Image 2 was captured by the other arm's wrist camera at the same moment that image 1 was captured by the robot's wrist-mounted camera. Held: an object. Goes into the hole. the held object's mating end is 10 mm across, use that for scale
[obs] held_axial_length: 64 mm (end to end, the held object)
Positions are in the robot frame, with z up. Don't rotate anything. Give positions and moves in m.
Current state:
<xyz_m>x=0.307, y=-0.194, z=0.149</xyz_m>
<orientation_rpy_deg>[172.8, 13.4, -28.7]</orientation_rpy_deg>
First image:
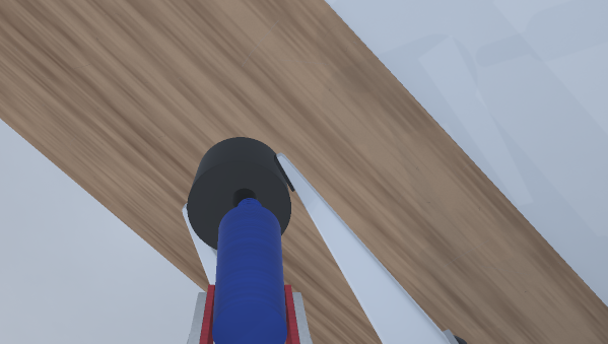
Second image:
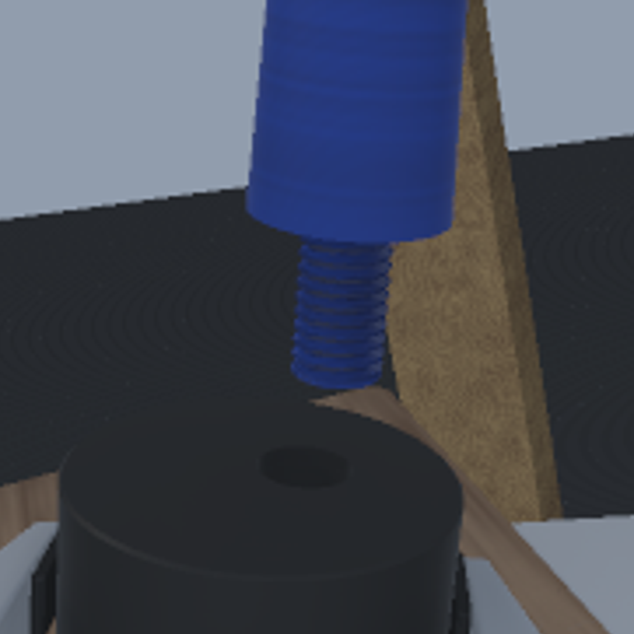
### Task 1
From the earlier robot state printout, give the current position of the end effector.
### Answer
x=0.307, y=-0.194, z=0.149
